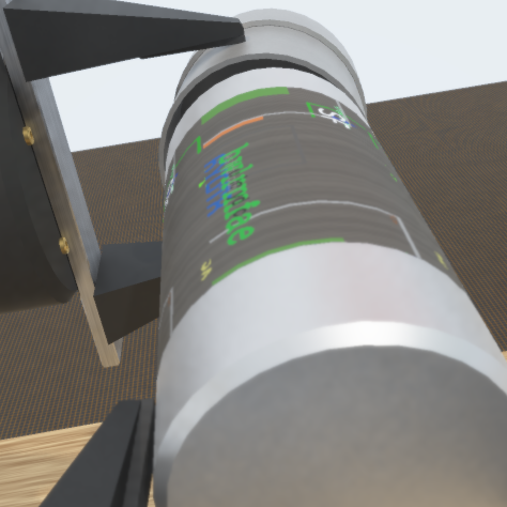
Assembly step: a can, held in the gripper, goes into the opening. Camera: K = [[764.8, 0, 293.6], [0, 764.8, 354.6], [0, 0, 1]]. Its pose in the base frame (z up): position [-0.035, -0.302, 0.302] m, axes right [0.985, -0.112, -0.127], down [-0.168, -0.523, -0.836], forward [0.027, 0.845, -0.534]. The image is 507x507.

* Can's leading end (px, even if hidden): [272, 173]
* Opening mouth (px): [266, 166]
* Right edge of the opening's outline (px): [368, 174]
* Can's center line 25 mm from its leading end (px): [282, 214]
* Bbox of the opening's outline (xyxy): [163, 59, 369, 259]
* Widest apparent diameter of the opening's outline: 206 px
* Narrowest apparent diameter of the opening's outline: 199 px
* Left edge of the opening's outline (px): [163, 158]
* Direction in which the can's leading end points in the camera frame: [-0.12, -0.58, 0.80]
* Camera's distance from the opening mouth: 22.3 cm
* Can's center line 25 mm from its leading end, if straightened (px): [270, 209]
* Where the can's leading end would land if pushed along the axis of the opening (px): [273, 157]

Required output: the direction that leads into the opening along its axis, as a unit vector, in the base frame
[0.11, 0.99, 0.00]

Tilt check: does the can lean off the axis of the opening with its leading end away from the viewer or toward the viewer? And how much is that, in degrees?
3° toward

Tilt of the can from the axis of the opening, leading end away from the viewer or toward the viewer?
Toward

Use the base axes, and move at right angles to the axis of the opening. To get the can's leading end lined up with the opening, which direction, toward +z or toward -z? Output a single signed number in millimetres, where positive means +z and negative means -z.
-2.4

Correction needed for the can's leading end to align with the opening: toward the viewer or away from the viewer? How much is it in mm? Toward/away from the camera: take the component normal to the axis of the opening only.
2.8 mm away

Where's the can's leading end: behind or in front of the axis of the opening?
In front

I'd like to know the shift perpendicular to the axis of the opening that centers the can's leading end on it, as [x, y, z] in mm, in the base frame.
[-2.2, 0.2, -2.4]

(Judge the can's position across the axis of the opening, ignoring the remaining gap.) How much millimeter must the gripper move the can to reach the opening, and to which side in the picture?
1.6 mm to the left

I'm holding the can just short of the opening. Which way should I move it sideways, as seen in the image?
Left.

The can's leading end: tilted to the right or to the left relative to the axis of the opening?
Left

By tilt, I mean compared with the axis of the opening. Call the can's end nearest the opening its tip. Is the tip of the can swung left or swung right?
It's swung left.
